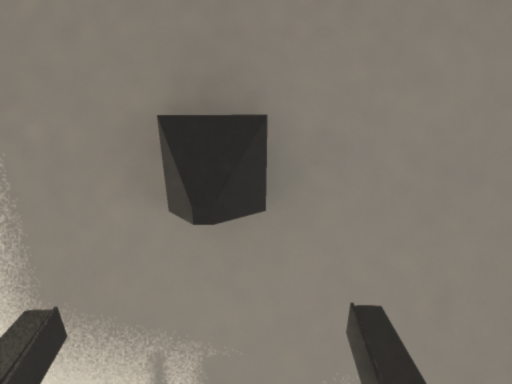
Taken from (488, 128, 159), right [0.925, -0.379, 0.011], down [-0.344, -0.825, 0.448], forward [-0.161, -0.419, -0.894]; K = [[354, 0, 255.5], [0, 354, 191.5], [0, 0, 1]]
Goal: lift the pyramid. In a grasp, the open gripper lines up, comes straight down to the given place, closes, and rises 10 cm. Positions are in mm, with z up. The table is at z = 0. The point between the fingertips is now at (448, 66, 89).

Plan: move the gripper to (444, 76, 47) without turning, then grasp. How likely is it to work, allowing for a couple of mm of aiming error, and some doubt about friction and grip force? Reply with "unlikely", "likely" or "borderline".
borderline
